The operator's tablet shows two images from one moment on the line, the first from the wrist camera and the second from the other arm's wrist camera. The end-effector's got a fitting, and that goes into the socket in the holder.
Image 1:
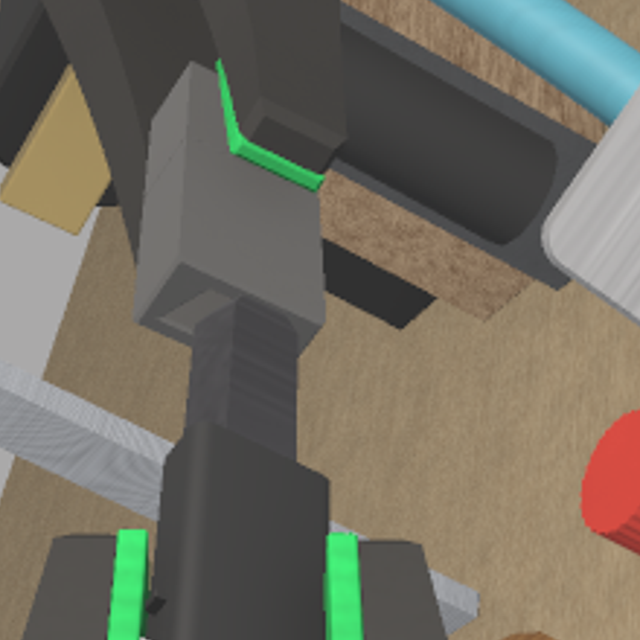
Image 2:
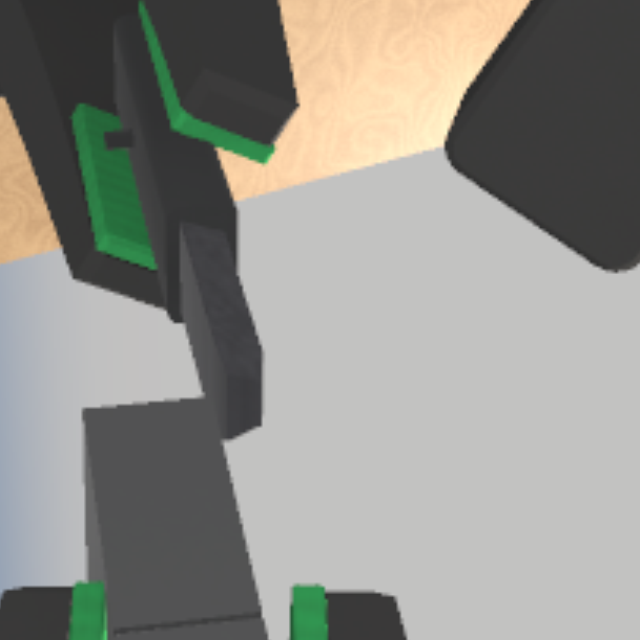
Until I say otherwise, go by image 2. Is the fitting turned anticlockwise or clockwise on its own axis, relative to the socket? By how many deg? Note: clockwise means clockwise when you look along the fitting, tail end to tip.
1° clockwise

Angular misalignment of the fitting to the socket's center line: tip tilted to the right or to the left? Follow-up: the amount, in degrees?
1° right

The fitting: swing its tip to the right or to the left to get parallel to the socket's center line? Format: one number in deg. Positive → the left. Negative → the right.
1

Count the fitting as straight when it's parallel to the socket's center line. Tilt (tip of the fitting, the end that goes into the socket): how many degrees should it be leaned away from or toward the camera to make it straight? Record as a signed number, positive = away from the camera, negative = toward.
2°

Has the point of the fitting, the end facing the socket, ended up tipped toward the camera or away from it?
Toward the camera

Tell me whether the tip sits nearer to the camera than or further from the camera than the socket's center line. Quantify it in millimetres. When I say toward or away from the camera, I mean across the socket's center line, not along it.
3.4 mm further

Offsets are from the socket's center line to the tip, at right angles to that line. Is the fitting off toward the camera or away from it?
away
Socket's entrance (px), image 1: [229, 324]
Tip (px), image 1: [256, 315]
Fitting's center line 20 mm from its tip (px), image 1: [246, 496]
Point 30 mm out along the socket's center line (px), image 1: [223, 591]
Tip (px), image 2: [244, 406]
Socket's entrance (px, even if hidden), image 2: [147, 482]
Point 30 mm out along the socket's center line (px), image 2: [101, 222]
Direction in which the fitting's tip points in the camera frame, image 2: [0.17, 0.43, -0.89]
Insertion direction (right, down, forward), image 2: [0.15, 0.46, -0.87]
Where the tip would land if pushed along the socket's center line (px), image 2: [265, 491]
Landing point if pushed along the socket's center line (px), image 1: [256, 249]
